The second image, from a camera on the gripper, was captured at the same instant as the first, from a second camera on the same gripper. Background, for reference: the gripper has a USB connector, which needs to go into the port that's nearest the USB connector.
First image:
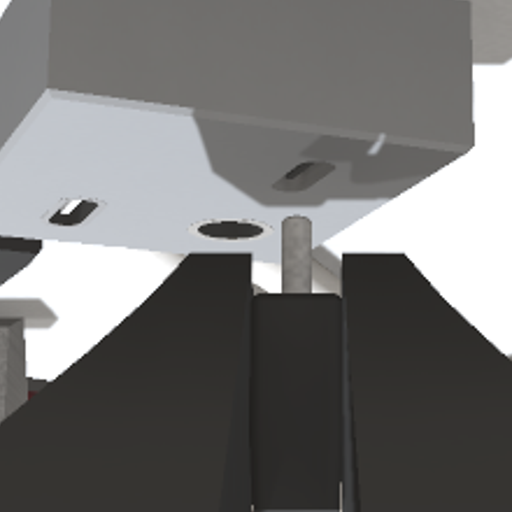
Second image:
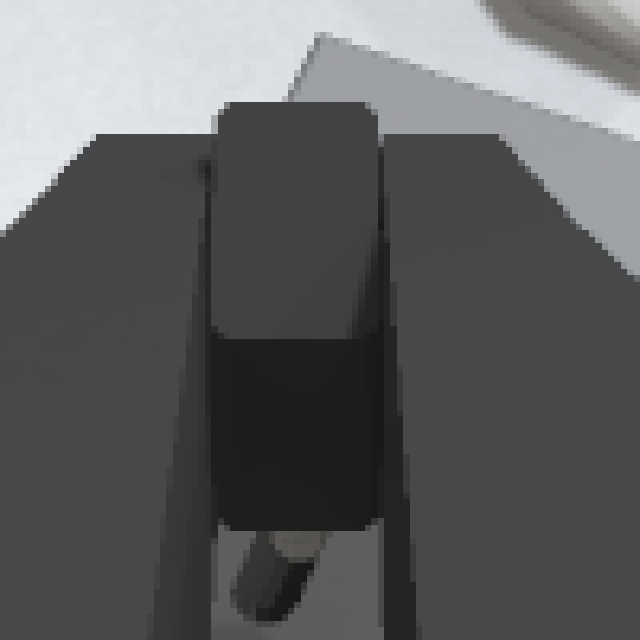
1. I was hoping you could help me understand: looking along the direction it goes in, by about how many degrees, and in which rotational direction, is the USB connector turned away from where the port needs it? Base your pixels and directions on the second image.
22° counterclockwise
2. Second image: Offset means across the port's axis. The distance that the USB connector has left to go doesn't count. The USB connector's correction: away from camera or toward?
Toward the camera.
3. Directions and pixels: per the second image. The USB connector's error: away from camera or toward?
Away from the camera.
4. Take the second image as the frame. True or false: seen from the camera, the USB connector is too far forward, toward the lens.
False
